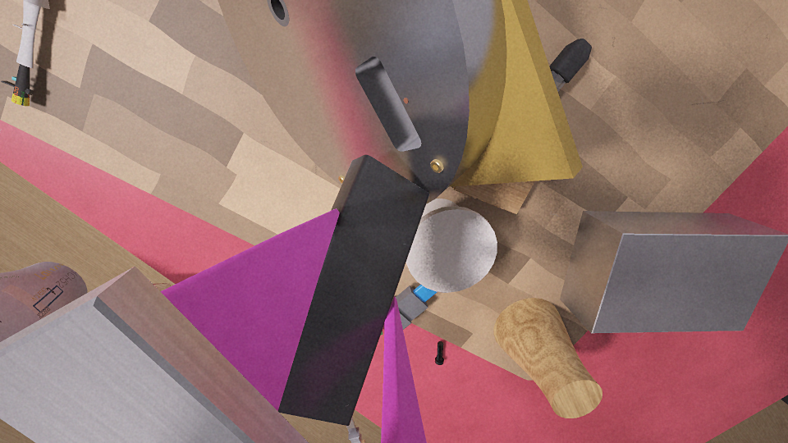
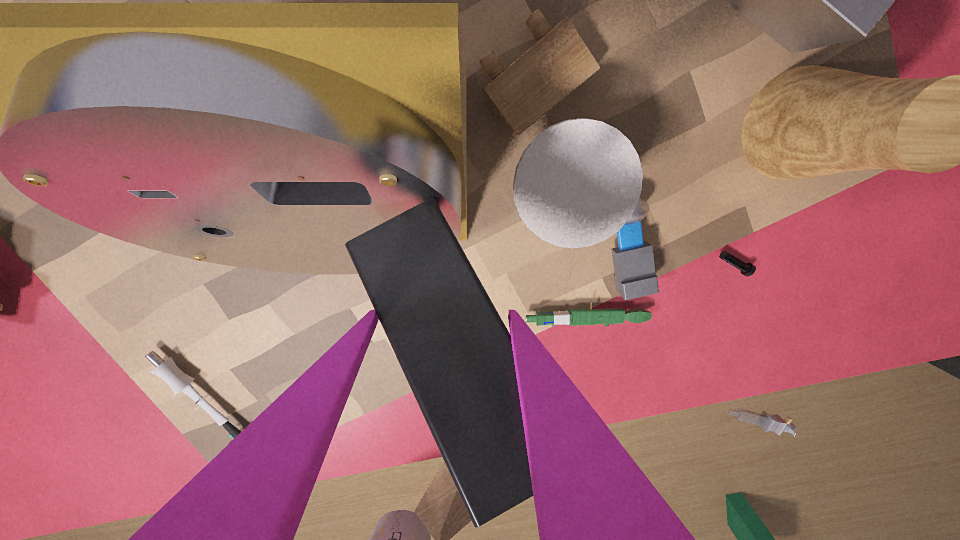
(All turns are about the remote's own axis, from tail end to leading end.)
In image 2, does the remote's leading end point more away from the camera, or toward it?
Away

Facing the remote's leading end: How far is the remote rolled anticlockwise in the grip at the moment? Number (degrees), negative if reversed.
-6
